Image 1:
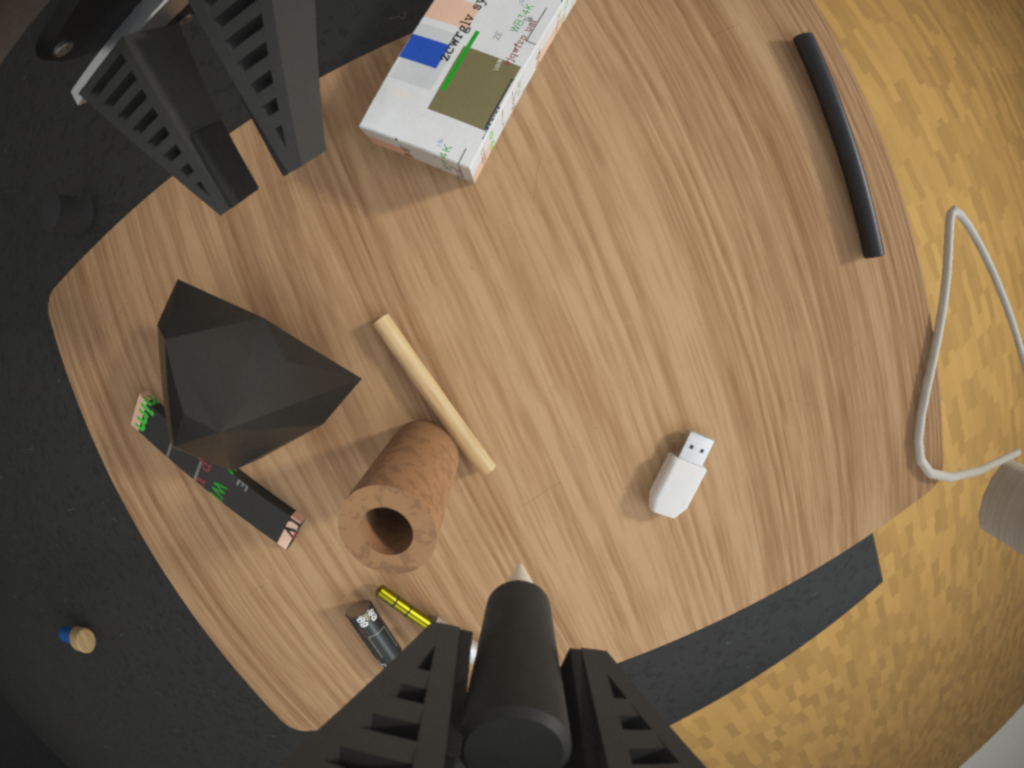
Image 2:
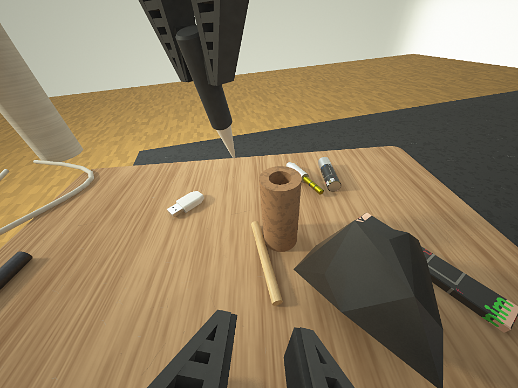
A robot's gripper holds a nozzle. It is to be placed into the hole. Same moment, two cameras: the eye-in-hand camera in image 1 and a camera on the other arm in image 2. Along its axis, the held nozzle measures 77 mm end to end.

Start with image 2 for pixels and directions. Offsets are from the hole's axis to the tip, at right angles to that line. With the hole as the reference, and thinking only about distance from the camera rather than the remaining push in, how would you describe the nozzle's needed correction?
Closer to the camera
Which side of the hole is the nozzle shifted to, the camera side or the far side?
The far side, 21.1 mm.
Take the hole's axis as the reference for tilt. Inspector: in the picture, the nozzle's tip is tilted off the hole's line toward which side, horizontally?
Right
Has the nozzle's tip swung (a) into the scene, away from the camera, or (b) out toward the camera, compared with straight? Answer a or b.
a
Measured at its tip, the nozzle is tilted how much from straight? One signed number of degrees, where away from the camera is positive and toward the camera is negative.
+16°
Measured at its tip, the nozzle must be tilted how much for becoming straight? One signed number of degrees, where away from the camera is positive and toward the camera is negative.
-16°
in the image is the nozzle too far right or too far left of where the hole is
too far left
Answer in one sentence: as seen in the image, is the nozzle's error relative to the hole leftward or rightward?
Its error is leftward.
